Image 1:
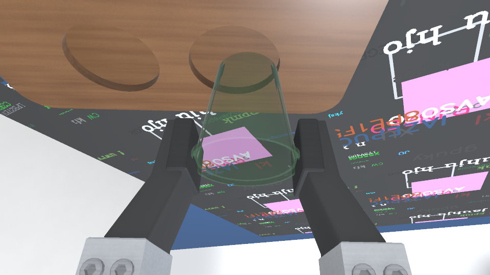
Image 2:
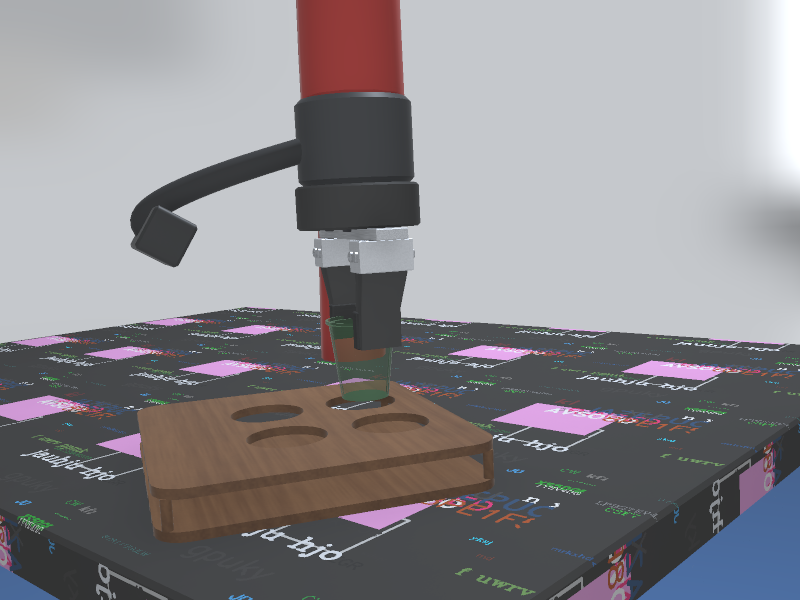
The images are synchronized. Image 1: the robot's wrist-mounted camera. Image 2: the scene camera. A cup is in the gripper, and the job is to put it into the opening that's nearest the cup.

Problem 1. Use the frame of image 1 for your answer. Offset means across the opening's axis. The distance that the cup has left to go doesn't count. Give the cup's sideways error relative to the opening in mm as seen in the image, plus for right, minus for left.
+6.1 mm
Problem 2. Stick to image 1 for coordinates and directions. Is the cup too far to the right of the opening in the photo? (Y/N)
Y
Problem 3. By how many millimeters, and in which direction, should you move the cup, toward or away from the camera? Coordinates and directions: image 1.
4.7 mm toward the camera
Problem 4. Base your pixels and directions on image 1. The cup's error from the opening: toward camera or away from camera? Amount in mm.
Away from camera, 4.7 mm.
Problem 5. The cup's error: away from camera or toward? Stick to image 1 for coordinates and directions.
Away from the camera.
